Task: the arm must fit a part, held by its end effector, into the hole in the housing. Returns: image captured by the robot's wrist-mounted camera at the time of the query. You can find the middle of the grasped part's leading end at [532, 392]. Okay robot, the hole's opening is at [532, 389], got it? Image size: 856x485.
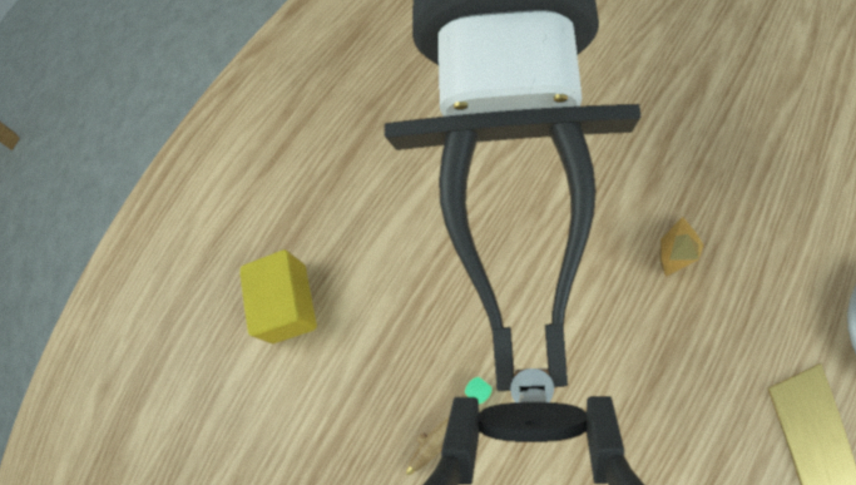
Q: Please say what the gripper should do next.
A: Turn the part 2 deg counterclockwise, as seen from its back end. Then guide it straight in.
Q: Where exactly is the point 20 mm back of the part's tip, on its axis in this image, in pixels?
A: [532, 407]
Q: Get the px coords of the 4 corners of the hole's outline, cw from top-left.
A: [519, 386], [545, 384], [545, 392], [519, 394]
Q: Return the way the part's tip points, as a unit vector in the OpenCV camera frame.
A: [0.00, 0.03, 1.00]
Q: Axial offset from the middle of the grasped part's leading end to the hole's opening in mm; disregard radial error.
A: Unclear when looking along the axis: about 0 to 14 mm. A side view would settle it.
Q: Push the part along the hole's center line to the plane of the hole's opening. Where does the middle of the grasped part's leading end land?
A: [532, 388]
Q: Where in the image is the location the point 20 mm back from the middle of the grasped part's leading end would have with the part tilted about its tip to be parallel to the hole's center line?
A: [533, 407]
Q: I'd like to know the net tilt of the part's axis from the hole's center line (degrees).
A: 0
